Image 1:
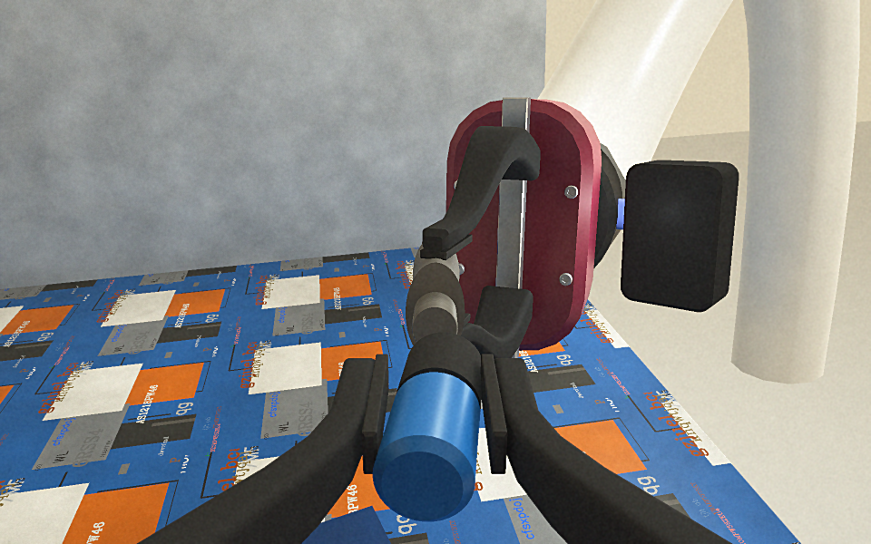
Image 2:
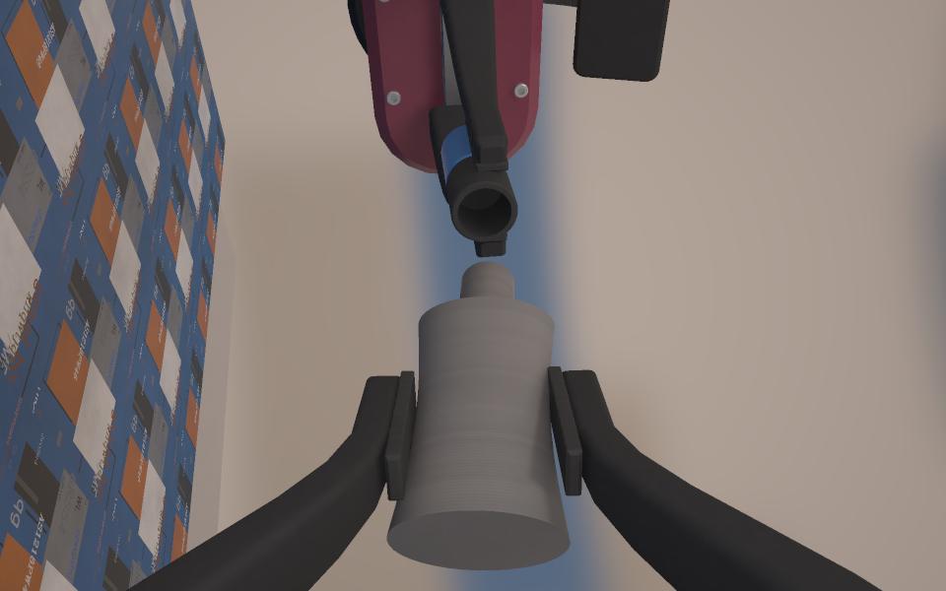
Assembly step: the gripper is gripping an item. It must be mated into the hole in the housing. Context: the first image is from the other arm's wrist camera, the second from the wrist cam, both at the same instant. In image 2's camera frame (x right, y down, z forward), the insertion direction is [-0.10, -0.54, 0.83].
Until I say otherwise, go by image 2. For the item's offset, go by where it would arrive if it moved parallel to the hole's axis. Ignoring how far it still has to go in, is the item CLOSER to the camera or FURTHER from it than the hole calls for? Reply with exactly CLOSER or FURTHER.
FURTHER
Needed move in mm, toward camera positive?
4 mm
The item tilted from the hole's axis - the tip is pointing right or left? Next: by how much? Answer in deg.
right, 9°
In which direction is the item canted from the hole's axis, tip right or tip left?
right
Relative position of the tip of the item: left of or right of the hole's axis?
left
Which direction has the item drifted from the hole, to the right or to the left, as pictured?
It has drifted to the left.
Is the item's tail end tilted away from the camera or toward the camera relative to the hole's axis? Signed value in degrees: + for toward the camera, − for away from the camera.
-4
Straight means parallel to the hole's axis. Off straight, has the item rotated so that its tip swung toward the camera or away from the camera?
Toward the camera
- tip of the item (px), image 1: (434, 328)
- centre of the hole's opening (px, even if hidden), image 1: (444, 366)
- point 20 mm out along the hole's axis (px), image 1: (453, 322)
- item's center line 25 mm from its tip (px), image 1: (435, 300)
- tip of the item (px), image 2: (487, 281)
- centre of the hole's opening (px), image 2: (484, 213)
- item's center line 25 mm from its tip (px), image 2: (484, 374)
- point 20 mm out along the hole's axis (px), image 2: (496, 261)
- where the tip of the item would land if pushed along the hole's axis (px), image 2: (476, 230)
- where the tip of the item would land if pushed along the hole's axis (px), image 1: (423, 373)
